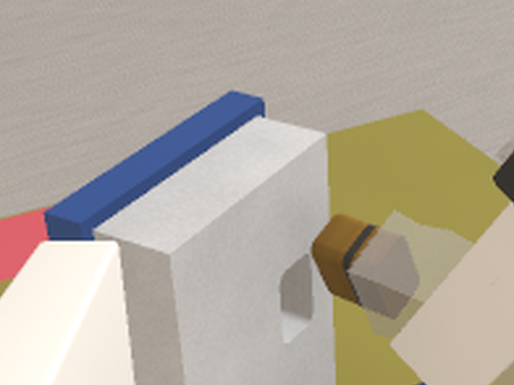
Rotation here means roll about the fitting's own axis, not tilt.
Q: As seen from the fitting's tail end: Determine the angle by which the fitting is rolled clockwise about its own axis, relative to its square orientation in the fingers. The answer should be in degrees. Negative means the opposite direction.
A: -23
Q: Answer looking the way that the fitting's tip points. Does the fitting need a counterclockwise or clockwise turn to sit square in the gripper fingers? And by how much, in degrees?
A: Clockwise, 23°
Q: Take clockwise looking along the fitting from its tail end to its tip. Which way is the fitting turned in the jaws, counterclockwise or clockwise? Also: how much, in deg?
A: Counterclockwise, 23°
